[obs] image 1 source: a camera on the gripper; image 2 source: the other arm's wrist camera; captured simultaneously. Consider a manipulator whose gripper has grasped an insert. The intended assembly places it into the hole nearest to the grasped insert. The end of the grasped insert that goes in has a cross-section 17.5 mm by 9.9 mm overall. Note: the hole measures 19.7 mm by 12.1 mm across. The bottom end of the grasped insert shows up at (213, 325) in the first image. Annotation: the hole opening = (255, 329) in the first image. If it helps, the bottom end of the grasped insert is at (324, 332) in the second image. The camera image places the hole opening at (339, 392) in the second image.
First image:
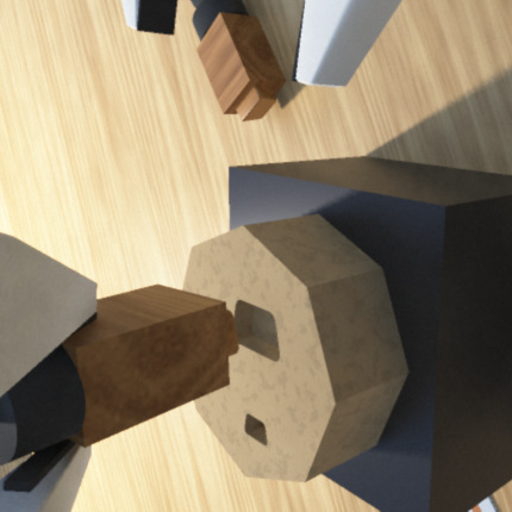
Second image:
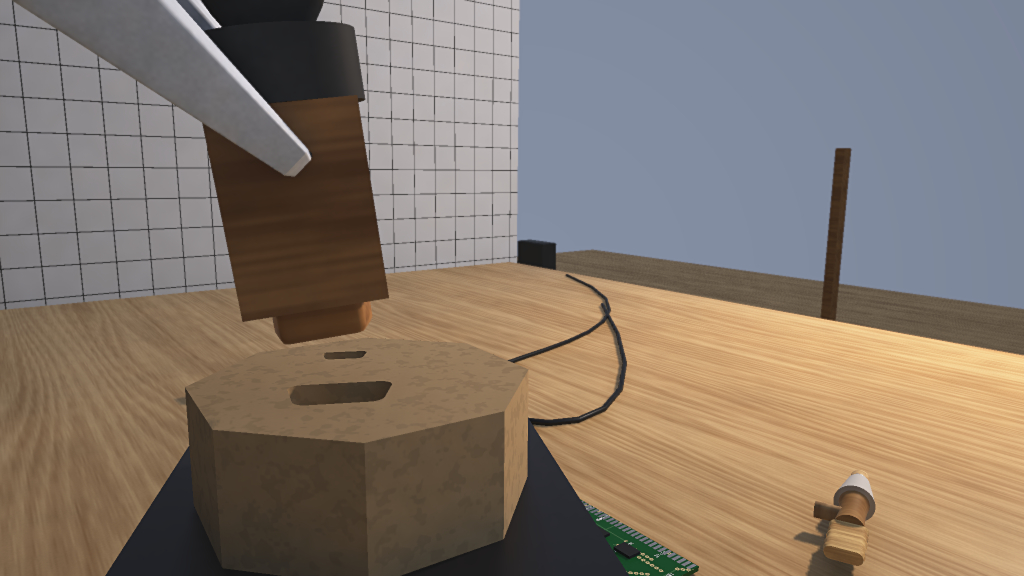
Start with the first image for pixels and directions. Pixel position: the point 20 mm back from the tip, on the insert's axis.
(137, 350)
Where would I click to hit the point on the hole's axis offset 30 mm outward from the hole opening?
(140, 362)
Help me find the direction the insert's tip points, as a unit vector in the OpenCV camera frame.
[0.61, -0.15, 0.78]
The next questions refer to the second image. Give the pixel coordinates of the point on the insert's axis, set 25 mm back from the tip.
(299, 192)
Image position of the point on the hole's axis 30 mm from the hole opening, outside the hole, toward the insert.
(334, 234)
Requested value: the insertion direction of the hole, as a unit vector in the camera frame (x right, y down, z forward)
[-0.01, 0.99, 0.17]
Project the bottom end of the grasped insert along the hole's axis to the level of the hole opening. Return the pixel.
(327, 401)
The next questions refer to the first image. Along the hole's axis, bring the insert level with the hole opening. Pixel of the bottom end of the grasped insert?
(259, 312)
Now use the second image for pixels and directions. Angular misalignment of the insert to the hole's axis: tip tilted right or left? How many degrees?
7 deg right
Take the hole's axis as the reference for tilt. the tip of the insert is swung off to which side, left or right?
right
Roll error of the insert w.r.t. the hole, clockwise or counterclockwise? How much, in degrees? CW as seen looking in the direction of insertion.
2 deg counterclockwise
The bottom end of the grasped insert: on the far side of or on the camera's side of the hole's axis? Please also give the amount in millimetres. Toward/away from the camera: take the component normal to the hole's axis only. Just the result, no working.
4.6 mm to the camera's side
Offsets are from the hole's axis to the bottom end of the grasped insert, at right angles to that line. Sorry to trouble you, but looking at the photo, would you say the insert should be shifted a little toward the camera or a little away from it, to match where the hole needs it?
away
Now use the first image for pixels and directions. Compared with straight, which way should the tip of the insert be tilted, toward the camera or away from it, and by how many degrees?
Toward the camera, 7°
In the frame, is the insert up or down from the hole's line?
It's up from the line in the frame.
